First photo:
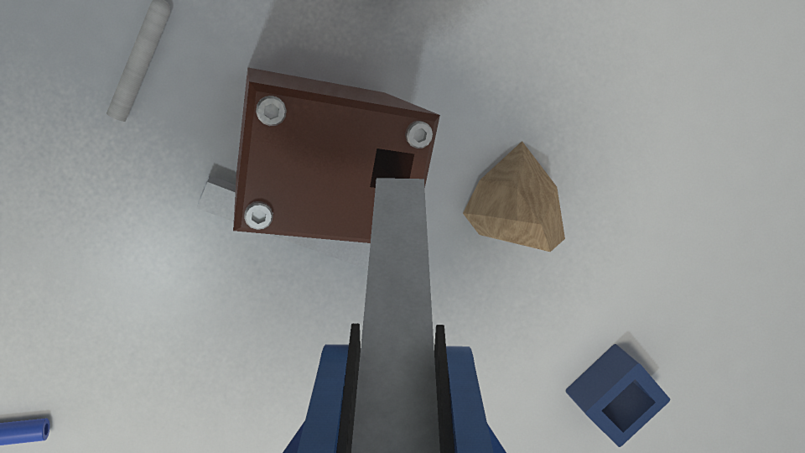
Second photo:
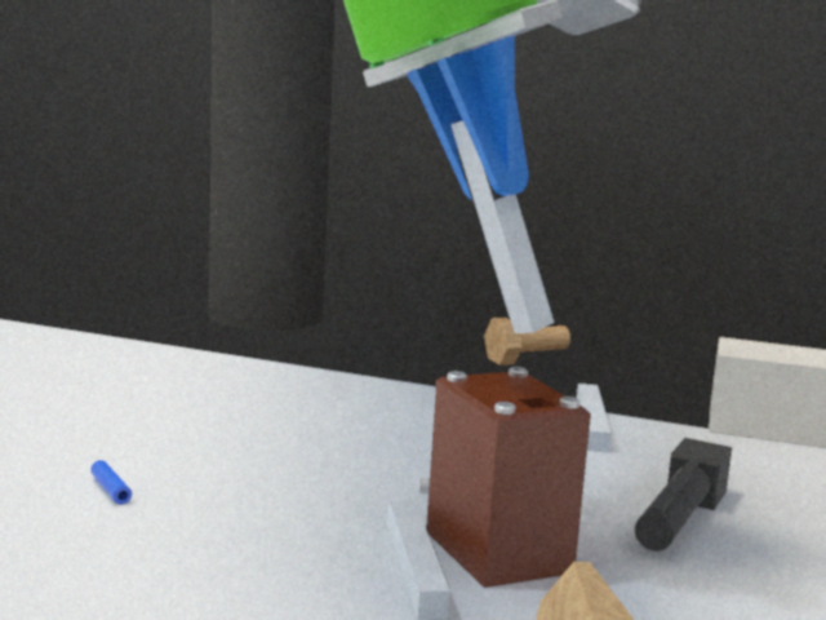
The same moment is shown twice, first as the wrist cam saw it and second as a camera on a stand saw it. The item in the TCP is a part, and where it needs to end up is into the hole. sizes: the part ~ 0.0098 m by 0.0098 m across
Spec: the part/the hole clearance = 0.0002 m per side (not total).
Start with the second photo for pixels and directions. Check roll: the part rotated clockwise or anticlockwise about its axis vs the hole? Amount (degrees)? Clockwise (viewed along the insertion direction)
Anticlockwise, 12 degrees

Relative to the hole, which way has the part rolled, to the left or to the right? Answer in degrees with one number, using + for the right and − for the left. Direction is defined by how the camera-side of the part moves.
12

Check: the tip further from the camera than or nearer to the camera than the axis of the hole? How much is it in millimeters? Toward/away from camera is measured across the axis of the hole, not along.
Further, 3.7 mm

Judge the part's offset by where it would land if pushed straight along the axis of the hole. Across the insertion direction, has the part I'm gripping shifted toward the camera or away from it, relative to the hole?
It has shifted away from the camera.

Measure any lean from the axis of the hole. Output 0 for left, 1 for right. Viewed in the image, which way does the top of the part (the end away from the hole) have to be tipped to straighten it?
1

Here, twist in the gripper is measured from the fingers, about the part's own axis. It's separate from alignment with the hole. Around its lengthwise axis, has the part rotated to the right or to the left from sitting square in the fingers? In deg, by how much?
0 degrees

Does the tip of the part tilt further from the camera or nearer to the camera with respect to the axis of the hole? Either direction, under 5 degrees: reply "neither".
neither

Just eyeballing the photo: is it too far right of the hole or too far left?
It's too far left.

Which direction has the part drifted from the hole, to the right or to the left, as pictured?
It has drifted to the left.
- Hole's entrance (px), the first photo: x=392, y=170
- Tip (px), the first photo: x=399, y=198
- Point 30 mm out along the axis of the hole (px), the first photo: x=428, y=203
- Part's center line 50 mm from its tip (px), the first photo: x=396, y=393
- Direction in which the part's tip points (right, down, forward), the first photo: [0.00, -0.56, 0.83]
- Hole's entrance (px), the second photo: x=537, y=402
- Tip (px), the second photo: x=534, y=328
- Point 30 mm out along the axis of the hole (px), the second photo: x=544, y=318
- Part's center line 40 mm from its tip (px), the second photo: x=500, y=217
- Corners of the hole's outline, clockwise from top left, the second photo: x=517, y=399, x=542, y=397, x=557, y=406, x=531, y=408
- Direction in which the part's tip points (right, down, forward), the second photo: [0.30, 0.94, 0.16]
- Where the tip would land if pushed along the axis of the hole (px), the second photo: x=527, y=398
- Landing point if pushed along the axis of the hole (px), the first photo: x=373, y=171

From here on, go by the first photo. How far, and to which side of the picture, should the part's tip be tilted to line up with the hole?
15° to the left
